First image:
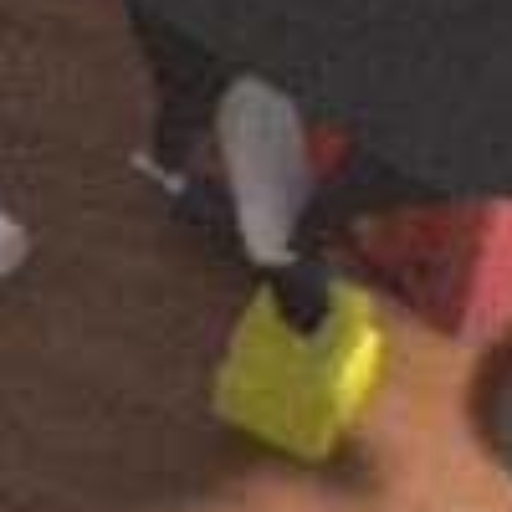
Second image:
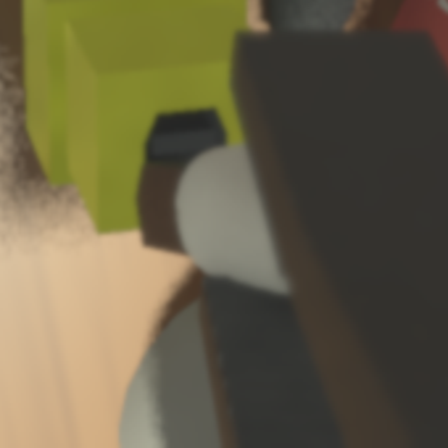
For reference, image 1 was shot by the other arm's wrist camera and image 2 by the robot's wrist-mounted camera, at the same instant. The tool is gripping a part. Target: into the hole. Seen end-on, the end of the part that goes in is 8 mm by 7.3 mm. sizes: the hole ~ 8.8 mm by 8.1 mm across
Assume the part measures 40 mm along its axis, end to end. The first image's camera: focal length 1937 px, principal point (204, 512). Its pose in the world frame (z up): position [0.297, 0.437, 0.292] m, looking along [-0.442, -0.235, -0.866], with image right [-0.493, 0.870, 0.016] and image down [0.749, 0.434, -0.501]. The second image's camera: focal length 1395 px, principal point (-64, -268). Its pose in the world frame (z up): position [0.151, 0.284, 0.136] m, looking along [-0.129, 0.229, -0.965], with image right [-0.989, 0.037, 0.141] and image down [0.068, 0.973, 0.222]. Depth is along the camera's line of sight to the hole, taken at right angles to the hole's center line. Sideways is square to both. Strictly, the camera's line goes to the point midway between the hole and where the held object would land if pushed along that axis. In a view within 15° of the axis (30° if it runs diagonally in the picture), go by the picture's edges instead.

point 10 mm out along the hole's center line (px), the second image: (219, 200)
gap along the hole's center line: 6.9 mm
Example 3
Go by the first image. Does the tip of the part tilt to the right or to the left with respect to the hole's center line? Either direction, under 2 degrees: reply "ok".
right
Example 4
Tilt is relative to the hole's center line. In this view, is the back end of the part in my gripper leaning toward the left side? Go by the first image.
Yes
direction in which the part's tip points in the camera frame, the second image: [-0.34, 0.23, 0.91]
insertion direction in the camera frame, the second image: [-0.14, -0.22, 0.96]
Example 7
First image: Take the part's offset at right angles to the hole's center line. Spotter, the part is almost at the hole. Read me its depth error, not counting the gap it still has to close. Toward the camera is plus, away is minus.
+3.8 mm
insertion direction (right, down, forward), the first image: [-0.02, 0.50, 0.87]
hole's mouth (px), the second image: (186, 146)
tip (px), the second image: (171, 198)
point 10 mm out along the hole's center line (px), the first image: (306, 278)
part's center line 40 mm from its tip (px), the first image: (250, 93)
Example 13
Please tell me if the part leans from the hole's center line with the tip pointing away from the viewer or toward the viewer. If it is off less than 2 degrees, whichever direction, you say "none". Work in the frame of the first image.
toward
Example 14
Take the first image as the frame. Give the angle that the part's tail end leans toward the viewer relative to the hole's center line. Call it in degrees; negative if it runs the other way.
-24
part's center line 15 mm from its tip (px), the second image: (258, 211)
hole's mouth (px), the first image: (303, 312)
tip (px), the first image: (302, 306)
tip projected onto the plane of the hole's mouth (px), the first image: (299, 330)
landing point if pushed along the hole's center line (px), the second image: (150, 161)
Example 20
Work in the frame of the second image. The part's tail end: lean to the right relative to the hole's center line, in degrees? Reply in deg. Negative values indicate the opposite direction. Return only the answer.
24
